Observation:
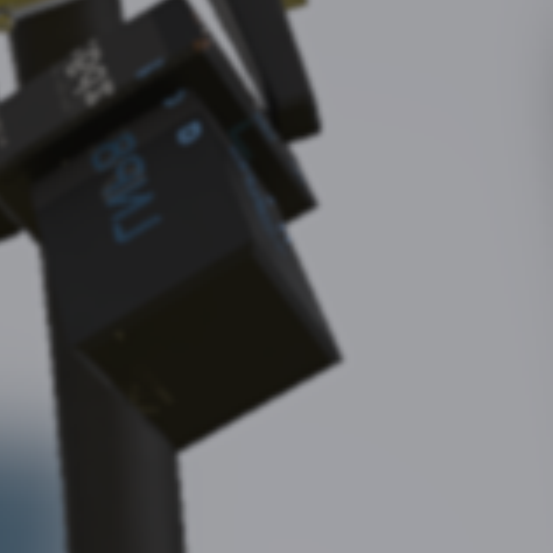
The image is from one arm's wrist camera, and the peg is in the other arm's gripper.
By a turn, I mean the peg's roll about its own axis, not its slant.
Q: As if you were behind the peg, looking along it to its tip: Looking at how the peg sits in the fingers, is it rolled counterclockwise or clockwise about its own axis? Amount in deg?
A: 16 degrees clockwise

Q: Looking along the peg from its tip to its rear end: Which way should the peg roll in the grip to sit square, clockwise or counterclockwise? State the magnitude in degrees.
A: 16 degrees clockwise

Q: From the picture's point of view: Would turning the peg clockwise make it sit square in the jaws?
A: yes
